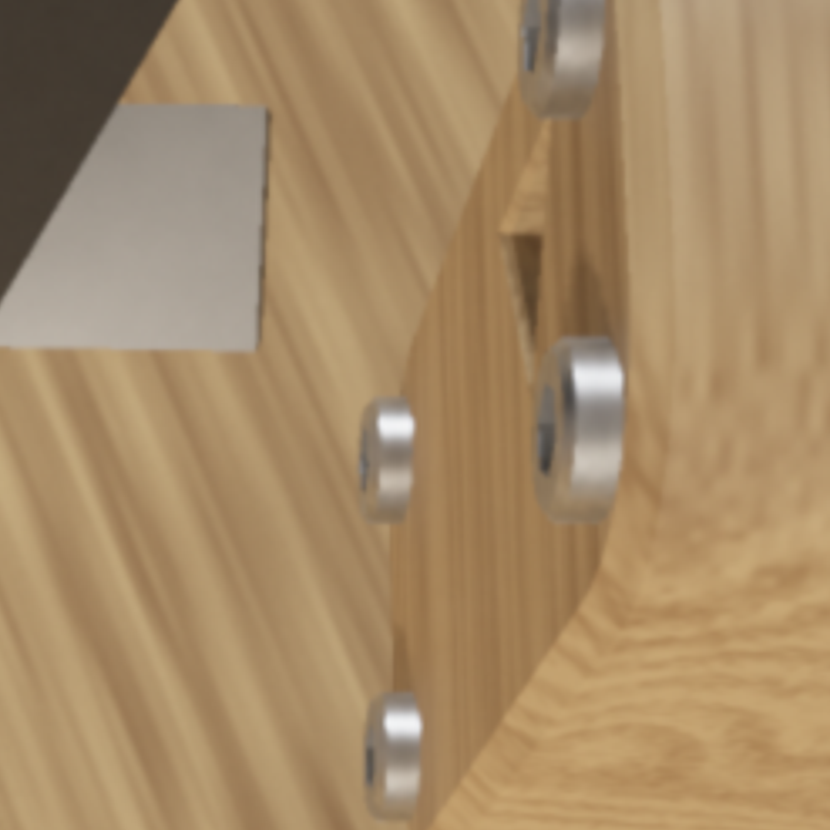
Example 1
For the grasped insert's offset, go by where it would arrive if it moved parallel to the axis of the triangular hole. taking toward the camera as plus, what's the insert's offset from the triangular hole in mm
+1 mm

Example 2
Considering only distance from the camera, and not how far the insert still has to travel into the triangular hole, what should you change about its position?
Move it farther from the camera

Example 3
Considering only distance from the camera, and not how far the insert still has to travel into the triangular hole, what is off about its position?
It is too close to the camera

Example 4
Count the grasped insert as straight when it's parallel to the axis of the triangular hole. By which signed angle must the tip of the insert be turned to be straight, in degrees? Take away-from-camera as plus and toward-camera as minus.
+3.2°

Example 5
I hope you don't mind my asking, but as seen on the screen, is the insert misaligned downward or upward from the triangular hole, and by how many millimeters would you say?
Upward, 1 mm

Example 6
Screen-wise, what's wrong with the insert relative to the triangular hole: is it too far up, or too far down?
It's too far up on the screen.
